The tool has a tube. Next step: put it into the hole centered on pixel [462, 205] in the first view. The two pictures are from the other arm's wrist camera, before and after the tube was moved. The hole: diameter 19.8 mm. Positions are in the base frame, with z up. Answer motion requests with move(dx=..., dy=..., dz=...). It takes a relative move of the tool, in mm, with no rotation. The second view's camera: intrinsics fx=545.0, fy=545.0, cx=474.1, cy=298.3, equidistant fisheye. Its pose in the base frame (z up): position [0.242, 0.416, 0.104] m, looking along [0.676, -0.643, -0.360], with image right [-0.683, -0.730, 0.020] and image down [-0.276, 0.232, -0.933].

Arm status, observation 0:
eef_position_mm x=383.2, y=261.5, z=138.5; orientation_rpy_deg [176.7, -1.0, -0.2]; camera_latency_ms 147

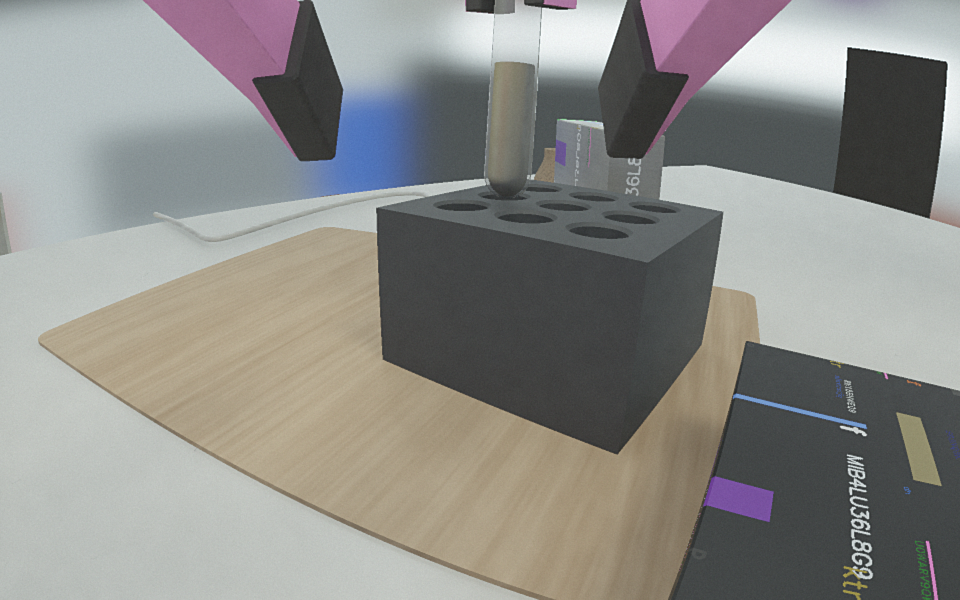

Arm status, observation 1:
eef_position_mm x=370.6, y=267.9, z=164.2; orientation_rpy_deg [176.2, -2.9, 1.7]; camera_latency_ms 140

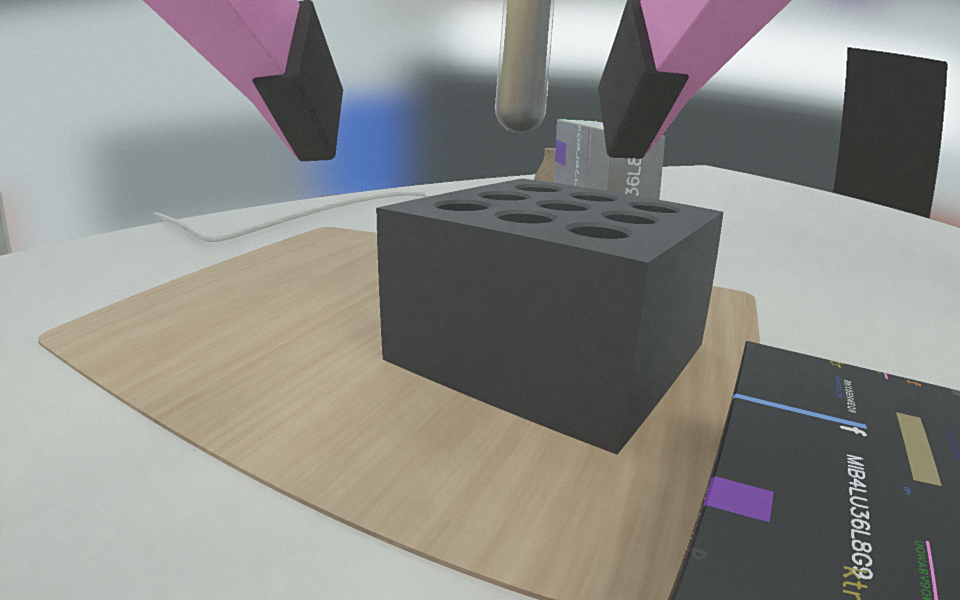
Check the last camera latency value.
140 ms

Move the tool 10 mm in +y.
move(dx=0.0, dy=10.0, dz=0.0)

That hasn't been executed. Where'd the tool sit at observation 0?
x=383.2, y=261.5, z=138.5
